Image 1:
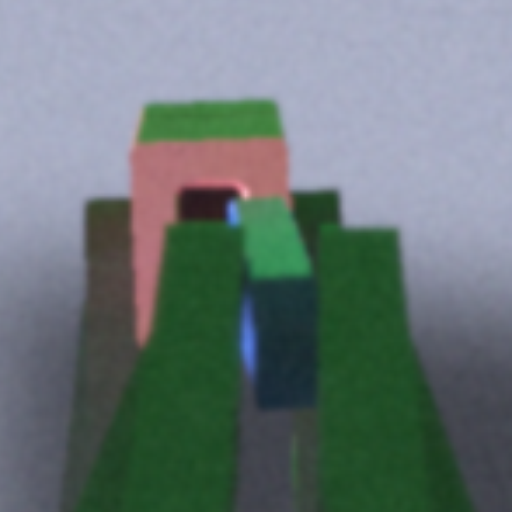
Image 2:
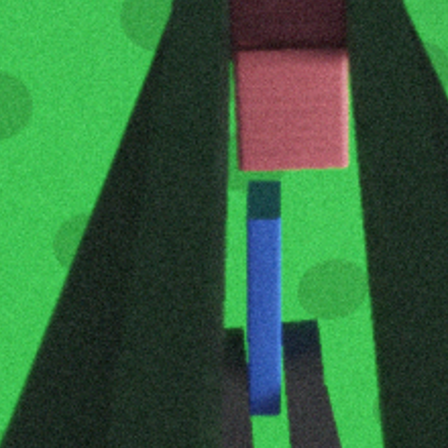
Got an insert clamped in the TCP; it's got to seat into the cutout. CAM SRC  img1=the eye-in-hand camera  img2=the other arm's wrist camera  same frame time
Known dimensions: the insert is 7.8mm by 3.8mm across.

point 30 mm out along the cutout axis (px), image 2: [299, 361]
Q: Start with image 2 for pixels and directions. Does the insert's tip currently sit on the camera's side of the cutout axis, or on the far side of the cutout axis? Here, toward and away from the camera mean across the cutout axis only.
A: far side
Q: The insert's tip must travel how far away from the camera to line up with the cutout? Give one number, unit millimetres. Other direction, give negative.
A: -1
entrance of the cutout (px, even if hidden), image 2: [291, 131]
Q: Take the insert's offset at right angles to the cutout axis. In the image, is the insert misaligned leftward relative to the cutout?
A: Yes
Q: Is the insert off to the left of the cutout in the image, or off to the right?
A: It's off to the left.
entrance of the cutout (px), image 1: [212, 245]
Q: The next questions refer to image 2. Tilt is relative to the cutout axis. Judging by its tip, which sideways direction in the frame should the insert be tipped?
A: Left
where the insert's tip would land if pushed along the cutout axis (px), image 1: [258, 229]
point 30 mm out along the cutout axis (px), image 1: [212, 343]
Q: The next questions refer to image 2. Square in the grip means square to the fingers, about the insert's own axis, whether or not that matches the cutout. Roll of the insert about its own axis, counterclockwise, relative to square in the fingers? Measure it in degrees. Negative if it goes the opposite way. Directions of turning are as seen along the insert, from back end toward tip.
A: 4
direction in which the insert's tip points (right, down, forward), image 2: [0.01, -0.93, -0.37]
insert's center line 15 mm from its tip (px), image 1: [273, 300]
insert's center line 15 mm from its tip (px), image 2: [264, 313]
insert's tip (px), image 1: [260, 253]
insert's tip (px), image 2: [263, 199]
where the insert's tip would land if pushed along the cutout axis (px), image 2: [260, 127]
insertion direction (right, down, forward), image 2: [-0.02, -0.93, -0.37]
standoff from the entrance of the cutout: 9 mm
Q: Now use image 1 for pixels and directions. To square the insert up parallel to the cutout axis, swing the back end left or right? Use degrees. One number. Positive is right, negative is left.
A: -2
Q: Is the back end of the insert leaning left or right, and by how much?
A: Right, 2°
